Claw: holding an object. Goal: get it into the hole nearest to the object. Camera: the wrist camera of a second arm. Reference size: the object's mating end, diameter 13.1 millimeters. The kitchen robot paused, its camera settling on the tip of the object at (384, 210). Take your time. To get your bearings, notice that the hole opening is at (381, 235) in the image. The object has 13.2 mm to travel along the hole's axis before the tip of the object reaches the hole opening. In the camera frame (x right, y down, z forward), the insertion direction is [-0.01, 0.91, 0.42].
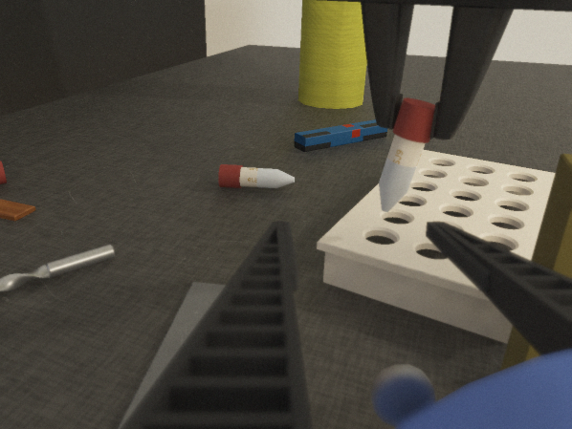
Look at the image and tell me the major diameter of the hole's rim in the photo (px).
33 px

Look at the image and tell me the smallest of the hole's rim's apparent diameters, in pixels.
15 px

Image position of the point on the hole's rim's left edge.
(364, 233)

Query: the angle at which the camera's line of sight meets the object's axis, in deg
68 degrees

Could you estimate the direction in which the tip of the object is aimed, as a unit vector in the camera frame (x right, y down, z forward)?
[-0.20, 0.88, 0.42]

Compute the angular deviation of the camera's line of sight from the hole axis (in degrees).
62 degrees

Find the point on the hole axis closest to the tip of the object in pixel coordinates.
(384, 210)

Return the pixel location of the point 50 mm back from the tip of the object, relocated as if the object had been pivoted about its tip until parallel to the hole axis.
(398, 101)

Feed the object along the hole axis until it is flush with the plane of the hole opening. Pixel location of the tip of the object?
(381, 235)

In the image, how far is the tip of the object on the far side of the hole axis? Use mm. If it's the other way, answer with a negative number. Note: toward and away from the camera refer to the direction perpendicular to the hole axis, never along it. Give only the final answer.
-0.2

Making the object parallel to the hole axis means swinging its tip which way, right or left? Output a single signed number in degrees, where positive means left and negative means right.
-11

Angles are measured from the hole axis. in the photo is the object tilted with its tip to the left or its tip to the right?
left

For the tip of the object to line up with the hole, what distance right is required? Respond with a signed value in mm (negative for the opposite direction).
-0.4
